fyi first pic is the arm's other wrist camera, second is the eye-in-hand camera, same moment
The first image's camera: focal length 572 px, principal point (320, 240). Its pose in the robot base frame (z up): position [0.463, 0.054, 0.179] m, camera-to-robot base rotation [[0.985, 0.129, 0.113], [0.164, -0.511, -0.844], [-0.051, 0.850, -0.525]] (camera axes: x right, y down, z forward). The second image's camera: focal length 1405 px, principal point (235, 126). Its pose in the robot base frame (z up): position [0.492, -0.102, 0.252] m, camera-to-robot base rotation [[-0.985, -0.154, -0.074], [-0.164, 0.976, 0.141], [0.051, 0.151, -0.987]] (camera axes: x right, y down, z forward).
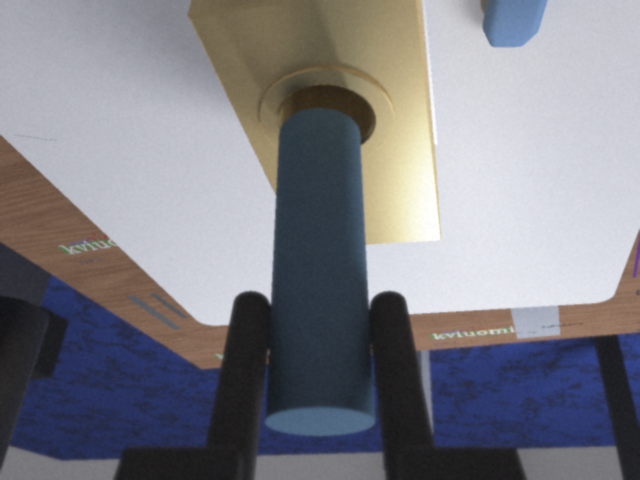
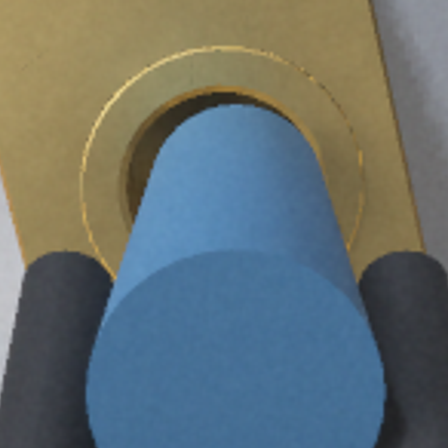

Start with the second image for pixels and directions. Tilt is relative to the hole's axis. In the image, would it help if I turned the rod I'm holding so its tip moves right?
No
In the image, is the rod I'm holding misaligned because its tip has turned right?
Yes
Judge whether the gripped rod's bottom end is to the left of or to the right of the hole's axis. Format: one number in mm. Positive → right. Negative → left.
1.6
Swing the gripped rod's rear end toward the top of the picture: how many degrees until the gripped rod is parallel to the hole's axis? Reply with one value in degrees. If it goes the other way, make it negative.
0
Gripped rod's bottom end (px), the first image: (319, 137)
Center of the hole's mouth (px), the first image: (326, 122)
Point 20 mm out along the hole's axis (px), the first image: (322, 177)
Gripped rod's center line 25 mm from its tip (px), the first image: (319, 210)
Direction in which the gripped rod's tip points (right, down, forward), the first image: [0.00, -0.85, 0.53]
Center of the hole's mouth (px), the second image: (222, 188)
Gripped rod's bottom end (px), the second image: (236, 190)
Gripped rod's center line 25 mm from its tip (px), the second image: (236, 233)
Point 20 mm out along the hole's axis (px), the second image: (229, 220)
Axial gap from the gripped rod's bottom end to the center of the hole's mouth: 5.2 mm
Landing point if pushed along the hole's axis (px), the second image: (234, 183)
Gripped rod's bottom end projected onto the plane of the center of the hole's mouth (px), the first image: (320, 123)
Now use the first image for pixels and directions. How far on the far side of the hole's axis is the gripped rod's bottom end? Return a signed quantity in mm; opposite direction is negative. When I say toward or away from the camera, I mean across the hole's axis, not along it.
0.9
